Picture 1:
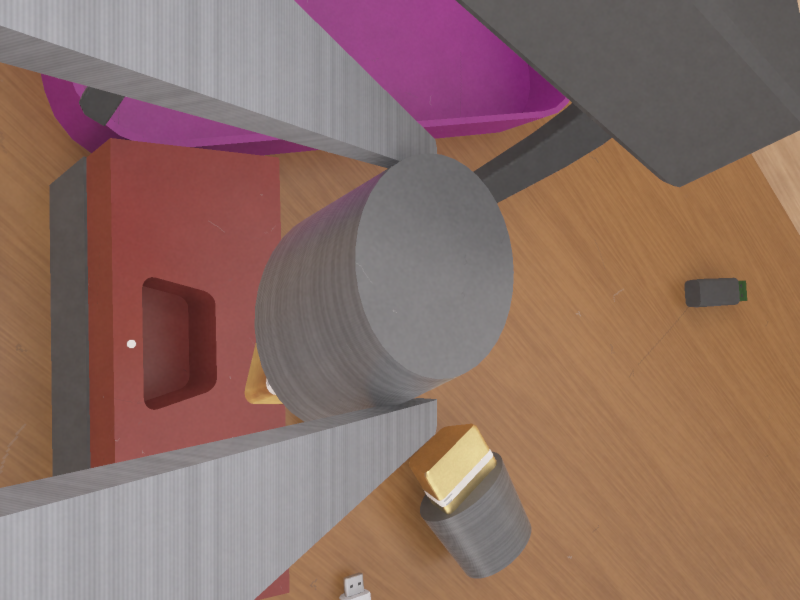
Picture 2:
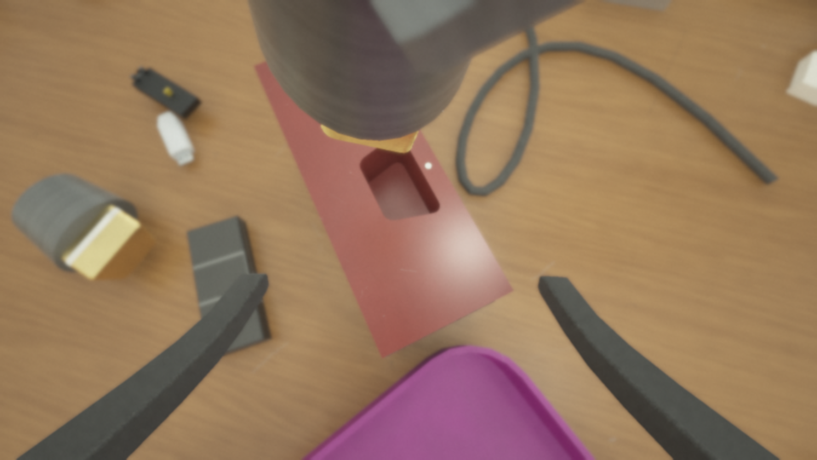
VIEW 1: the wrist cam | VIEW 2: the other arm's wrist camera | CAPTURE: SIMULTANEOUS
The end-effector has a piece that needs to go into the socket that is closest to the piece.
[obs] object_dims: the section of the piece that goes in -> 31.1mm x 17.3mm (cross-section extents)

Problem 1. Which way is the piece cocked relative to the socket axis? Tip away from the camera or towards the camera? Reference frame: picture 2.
away
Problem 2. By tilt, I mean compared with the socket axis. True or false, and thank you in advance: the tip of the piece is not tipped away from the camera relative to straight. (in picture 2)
False
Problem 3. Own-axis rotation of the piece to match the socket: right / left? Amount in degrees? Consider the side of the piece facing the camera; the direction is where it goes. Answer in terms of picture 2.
right, 19.5 degrees
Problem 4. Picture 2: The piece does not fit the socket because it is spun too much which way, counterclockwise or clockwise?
clockwise
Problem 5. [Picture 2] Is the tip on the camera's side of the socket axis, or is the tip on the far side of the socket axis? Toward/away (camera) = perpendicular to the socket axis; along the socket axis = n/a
camera's side
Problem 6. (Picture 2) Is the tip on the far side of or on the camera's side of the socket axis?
camera's side
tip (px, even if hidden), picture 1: [297, 338]
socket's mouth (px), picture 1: [180, 342]
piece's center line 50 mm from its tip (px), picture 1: [428, 267]
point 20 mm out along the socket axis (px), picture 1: [210, 341]
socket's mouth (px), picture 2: [396, 180]
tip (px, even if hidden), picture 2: [362, 82]
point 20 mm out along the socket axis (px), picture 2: [395, 149]
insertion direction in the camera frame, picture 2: [0.00, 0.30, 0.95]
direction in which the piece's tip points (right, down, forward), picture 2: [-0.15, 0.15, 0.98]
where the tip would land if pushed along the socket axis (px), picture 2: [379, 188]
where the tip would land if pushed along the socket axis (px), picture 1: [205, 341]
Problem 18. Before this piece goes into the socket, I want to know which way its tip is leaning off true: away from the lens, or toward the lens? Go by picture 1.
Away from the lens
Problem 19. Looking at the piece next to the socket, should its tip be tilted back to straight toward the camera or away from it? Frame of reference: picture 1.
Its tip should be tilted back toward the camera.
